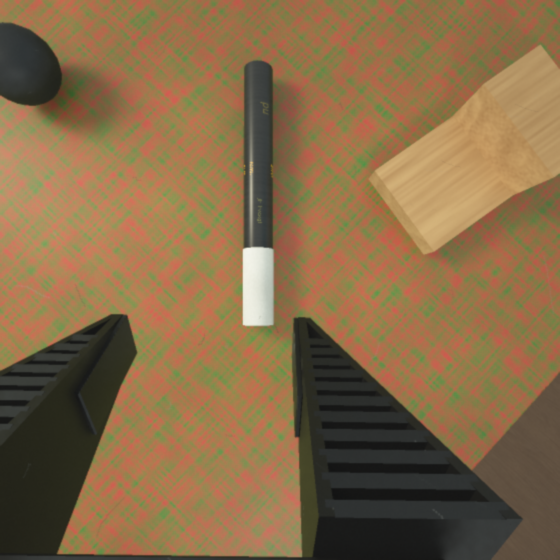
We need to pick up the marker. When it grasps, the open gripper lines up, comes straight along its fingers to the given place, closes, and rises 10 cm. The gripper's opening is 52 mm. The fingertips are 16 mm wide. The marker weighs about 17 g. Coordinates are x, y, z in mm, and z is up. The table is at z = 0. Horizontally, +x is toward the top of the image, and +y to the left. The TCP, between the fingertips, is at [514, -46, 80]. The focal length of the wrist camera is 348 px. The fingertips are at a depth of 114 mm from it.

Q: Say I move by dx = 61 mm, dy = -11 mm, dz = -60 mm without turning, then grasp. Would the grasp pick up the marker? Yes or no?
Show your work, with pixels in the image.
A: Open fingertips: [205, 200] and [308, 202]
Their height above the table: 20 mm
Way in: clear.
The fingers overlap it by 1 mm from their tips.
They meet a corner or a slope.
That's too steep for friction to hold.
Answer: No
